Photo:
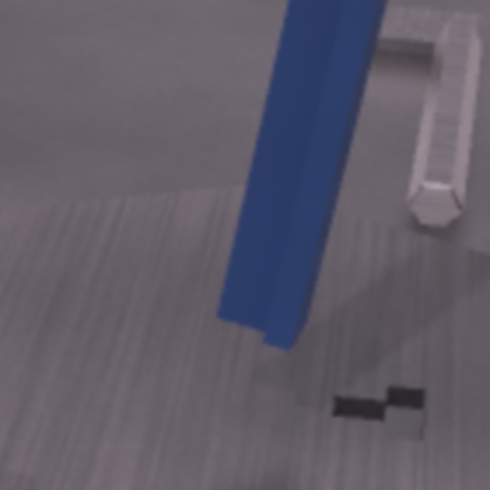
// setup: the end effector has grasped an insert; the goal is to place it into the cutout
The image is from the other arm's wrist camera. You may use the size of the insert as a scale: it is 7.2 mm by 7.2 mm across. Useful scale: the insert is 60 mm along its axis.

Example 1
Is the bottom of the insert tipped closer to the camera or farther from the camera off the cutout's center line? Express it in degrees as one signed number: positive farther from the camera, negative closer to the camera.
-11
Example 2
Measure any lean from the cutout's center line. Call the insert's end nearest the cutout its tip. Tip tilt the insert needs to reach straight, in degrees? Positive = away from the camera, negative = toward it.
+11°
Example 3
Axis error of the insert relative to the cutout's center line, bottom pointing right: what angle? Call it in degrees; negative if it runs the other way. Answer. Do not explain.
-9
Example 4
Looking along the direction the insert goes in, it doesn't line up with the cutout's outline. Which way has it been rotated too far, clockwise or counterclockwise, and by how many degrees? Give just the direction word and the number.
clockwise 9
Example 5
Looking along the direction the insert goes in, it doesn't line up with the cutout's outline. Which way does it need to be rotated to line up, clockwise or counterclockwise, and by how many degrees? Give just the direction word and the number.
counterclockwise 9
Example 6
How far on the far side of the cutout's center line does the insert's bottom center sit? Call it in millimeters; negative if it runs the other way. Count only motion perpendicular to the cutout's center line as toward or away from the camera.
-2.1
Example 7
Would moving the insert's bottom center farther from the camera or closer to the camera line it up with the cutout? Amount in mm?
2.1 mm farther
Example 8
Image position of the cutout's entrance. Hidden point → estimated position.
[379, 410]
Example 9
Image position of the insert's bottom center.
[258, 325]
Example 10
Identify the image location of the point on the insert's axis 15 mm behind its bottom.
[297, 162]
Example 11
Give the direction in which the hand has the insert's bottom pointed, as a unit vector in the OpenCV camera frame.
[-0.21, 0.90, 0.38]
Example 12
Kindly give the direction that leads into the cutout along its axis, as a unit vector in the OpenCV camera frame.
[-0.04, 0.84, 0.54]
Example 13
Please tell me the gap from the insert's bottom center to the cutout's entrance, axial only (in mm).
9.3
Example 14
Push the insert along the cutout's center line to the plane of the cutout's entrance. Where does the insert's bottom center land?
[253, 413]
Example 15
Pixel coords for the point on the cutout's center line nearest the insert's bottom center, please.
[388, 323]
